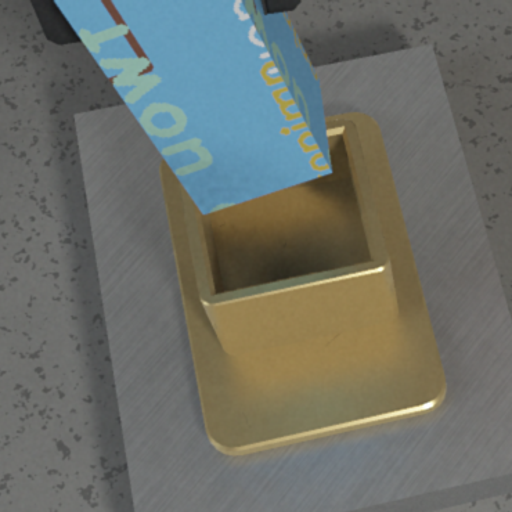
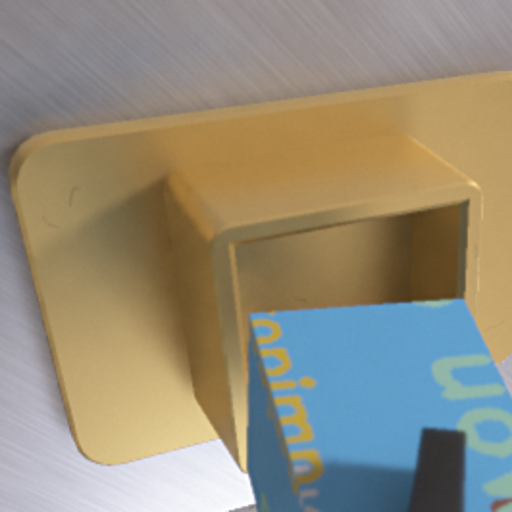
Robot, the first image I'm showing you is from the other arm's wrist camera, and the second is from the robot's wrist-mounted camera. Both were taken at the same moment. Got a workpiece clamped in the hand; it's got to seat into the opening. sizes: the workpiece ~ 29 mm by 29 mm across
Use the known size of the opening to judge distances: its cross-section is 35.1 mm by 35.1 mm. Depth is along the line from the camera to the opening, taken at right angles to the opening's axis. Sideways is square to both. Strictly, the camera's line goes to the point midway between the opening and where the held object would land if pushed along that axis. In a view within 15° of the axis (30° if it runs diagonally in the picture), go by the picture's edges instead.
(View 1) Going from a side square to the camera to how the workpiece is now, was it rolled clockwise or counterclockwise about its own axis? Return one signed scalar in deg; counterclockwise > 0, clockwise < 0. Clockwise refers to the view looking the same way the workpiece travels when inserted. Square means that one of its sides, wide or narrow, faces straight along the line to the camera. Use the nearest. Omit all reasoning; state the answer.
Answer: -17.0

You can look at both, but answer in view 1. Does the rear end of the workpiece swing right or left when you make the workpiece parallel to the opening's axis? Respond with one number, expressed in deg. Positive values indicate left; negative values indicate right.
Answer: -11.3

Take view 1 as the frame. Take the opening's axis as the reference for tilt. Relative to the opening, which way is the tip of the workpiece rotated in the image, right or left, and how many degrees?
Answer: Right, 11.3 degrees

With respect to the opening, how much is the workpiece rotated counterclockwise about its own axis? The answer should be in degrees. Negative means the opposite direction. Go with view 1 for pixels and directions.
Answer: -3.1

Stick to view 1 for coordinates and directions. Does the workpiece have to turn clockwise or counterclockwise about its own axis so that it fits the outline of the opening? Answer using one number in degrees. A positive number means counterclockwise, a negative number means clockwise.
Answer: 3.1

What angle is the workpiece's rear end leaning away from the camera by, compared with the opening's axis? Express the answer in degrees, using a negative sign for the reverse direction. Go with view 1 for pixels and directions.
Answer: 11.0

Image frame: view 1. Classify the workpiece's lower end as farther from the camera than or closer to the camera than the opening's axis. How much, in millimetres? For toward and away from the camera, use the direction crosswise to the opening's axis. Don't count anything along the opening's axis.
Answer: Farther, 7.0 mm

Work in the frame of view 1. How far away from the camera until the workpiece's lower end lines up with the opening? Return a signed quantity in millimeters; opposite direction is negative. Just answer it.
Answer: -7.0

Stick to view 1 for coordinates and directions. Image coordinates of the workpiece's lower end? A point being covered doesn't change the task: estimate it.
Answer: [262, 146]

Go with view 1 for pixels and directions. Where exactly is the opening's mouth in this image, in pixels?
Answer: [279, 208]

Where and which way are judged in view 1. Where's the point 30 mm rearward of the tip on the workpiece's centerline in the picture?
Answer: [195, 32]

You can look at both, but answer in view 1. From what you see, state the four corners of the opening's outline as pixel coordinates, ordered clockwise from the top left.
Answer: [189, 161], [341, 130], [373, 257], [214, 291]

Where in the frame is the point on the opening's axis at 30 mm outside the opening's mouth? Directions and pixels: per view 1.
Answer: [251, 116]

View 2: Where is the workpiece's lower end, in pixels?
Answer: [349, 385]

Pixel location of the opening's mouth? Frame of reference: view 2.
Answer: [358, 335]

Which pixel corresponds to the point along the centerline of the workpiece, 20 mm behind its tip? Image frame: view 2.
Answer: [387, 490]

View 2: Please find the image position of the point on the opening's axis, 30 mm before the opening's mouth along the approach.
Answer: [452, 437]

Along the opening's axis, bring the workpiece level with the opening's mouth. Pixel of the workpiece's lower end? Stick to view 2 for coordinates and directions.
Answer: [315, 345]

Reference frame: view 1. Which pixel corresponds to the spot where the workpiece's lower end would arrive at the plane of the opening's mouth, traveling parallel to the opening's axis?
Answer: [274, 183]
